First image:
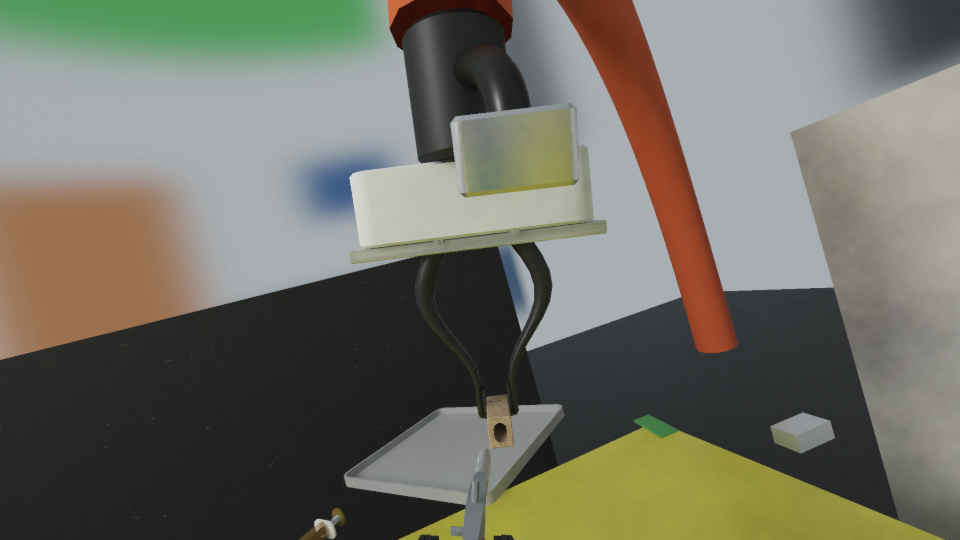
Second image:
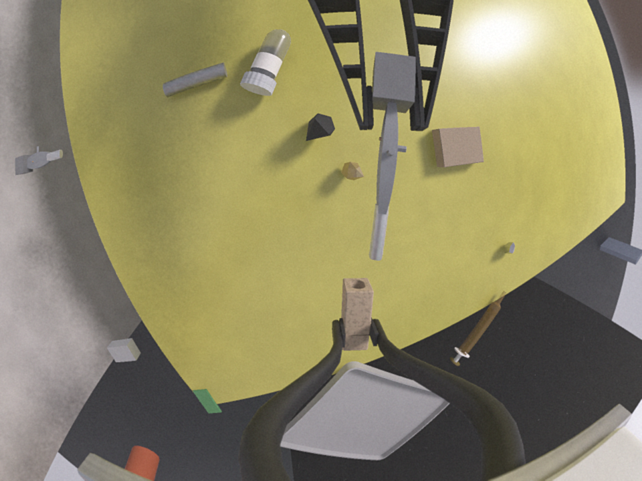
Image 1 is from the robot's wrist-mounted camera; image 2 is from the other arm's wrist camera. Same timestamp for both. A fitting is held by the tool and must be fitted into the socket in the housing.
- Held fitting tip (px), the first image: x=484, y=457
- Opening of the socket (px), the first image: x=500, y=432
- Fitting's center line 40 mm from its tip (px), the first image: x=475, y=522
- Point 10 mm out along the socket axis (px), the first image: x=501, y=443
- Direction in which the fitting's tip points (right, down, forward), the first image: [0.09, -0.03, 1.00]
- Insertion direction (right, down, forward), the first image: [0.01, -0.03, 1.00]
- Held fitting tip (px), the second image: x=375, y=257
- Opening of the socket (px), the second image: x=357, y=284
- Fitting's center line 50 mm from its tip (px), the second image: x=389, y=132
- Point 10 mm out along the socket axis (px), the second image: x=358, y=260
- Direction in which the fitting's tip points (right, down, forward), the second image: [-0.08, 0.97, 0.25]
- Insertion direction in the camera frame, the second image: [-0.01, 0.97, 0.24]
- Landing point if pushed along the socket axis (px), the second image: x=373, y=278
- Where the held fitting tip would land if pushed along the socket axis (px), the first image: x=484, y=446
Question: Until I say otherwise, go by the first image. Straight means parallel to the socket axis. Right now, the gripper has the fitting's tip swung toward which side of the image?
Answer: Right
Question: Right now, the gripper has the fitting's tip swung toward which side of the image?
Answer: Right
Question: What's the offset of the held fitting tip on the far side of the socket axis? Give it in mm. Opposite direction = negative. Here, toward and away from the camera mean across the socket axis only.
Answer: 6.0
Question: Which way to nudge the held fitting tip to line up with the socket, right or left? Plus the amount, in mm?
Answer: Right, 7.1 mm
